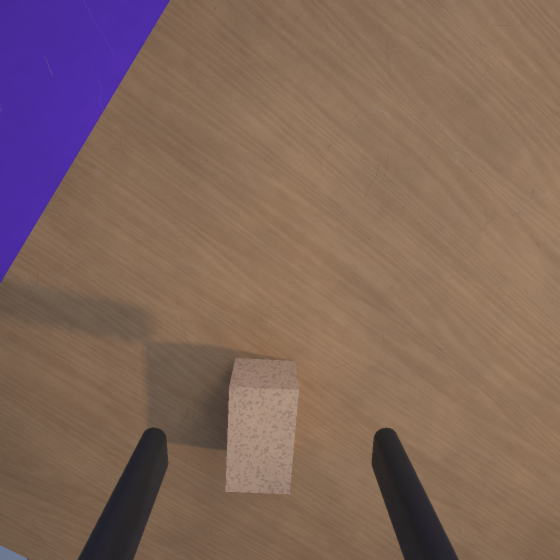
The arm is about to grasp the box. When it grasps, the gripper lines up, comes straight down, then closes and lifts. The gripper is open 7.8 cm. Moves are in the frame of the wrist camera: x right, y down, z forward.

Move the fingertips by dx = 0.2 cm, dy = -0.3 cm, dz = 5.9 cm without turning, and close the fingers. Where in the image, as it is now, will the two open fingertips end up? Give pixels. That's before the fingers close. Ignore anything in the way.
(203, 393) and (348, 393)

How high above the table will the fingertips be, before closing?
1.0 cm

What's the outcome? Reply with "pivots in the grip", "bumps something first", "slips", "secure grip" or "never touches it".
secure grip

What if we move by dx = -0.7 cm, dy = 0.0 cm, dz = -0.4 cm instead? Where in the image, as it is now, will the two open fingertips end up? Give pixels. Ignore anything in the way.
(145, 455) and (356, 455)

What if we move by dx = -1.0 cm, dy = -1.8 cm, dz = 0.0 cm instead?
(141, 403) and (346, 403)

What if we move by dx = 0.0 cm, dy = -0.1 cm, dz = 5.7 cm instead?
(200, 399) and (345, 399)

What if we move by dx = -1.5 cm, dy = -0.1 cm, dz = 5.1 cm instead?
(167, 403) and (318, 403)

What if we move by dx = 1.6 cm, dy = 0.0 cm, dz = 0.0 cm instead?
(209, 450) and (413, 449)

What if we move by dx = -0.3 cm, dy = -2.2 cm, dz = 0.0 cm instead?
(159, 393) and (364, 393)

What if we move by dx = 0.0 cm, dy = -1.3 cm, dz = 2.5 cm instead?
(184, 395) and (358, 395)

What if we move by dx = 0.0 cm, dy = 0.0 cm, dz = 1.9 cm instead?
(181, 429) and (361, 429)
